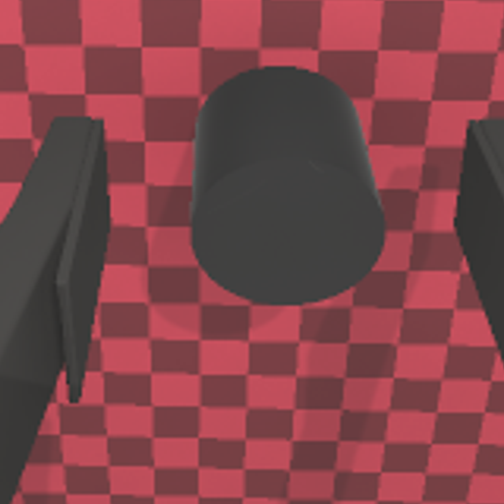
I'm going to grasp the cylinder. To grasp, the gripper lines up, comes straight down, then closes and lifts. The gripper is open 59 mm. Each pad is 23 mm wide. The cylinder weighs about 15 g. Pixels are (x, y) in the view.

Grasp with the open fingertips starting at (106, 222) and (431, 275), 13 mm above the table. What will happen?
It's held firmly, and lifts cleanly.
